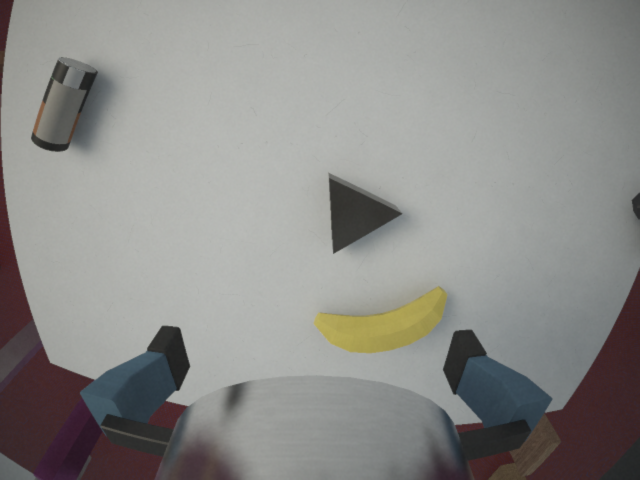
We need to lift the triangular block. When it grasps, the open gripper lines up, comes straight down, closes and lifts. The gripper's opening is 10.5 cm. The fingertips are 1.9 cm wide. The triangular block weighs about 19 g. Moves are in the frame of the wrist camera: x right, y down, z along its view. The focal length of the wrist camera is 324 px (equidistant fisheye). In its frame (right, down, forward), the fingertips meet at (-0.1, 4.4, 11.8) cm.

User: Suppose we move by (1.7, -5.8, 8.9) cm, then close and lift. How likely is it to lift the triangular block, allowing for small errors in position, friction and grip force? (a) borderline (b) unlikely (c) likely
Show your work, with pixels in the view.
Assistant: Open fingertips: (262, 216) and (423, 219)
Their height above the table: 0.5 cm
Way in: clear.
The fingers overlap it by 1.5 cm from their tips.
Width at the pads: 4.3 cm
Once gripped, the pads press on it head-on.
Weight: about 19 g
Center of mass: (353, 211), 0.7 cm horizontally from the middle of where it's gripped
The pads can hold that.
Answer: c

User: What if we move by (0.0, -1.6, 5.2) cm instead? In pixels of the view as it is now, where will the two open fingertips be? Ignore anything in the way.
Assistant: (221, 289) and (414, 292)

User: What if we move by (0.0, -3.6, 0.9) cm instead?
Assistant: (190, 256) and (443, 260)

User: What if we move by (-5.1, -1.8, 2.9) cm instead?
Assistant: (120, 287) and (320, 297)

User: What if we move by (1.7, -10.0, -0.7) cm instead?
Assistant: (222, 91) and (488, 104)
